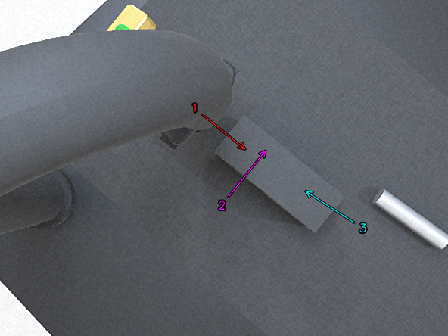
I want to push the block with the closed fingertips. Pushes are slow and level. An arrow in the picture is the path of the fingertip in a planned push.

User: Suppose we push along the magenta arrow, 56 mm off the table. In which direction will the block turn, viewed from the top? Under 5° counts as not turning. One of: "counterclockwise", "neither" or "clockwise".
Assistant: clockwise
